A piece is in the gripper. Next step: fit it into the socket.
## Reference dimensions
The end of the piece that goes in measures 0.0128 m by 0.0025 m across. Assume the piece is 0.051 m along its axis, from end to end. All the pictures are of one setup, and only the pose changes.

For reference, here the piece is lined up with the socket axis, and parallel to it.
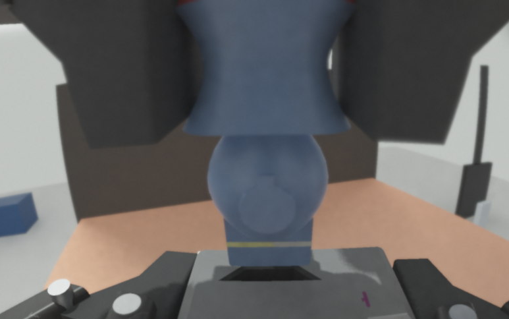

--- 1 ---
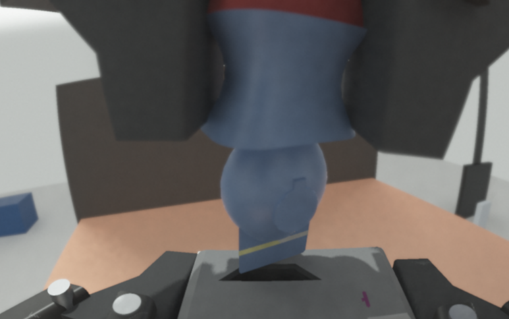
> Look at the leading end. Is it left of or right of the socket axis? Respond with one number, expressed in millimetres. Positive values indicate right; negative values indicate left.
0
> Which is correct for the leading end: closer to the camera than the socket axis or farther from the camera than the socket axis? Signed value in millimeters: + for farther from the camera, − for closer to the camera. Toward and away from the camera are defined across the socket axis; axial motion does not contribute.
+2
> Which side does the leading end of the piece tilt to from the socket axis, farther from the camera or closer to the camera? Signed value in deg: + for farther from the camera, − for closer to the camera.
+2
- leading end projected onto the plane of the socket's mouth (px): (270, 263)

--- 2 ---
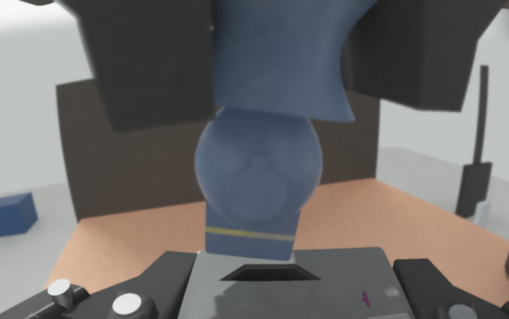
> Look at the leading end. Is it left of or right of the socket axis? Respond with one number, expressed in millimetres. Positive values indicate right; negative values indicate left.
-3
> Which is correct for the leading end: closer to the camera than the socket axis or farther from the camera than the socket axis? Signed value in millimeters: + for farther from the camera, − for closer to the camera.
-1
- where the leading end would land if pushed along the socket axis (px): (250, 277)

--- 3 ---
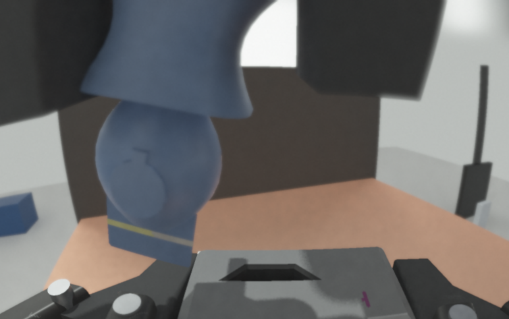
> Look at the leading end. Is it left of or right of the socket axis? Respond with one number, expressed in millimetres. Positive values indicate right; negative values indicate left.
-18
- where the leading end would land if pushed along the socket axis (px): (163, 289)

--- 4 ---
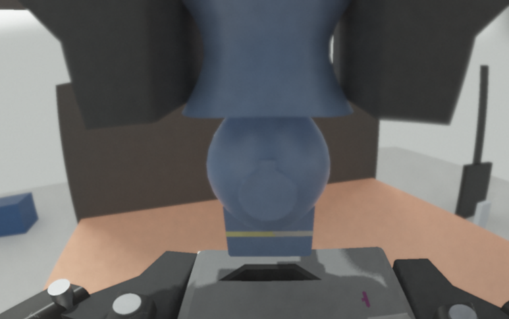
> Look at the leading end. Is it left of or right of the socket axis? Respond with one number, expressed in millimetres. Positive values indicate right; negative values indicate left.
0
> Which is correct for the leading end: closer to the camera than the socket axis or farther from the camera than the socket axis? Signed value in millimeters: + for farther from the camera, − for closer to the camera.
0
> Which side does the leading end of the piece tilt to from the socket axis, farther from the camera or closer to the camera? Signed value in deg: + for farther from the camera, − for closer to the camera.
0
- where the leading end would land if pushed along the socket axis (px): (270, 272)

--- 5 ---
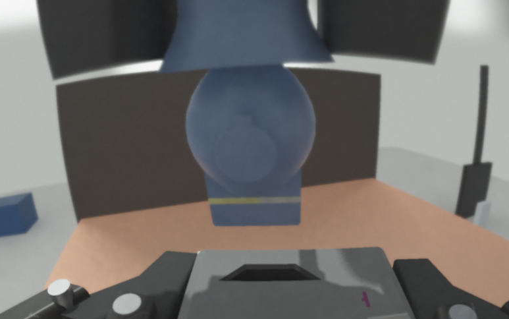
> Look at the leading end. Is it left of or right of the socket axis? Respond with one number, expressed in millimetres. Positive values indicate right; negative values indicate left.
-2
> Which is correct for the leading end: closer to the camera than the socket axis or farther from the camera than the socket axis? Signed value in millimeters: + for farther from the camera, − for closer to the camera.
0
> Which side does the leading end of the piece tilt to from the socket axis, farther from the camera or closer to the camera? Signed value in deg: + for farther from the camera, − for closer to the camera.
+2
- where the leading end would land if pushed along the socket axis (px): (259, 270)

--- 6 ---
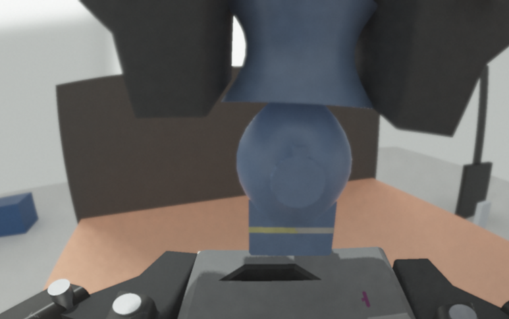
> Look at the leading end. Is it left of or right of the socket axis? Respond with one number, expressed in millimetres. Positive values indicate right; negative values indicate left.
+3
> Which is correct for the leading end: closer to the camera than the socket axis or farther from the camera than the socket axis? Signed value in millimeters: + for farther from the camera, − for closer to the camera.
0
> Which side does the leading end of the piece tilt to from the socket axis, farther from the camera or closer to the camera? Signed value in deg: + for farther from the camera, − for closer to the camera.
-10
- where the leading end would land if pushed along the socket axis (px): (289, 271)

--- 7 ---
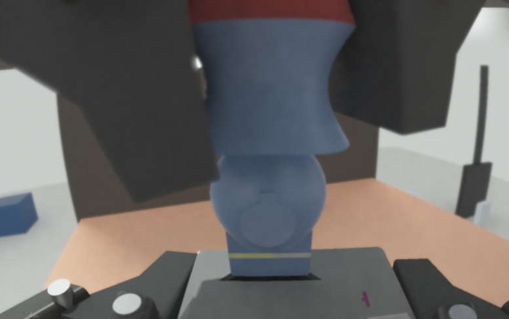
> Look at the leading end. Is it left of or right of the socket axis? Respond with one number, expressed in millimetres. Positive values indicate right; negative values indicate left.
0
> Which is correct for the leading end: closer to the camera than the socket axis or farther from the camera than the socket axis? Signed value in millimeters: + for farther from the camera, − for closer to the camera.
0
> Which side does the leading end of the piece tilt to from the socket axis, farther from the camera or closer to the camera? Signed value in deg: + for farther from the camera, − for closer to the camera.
0
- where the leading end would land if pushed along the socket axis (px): (270, 271)
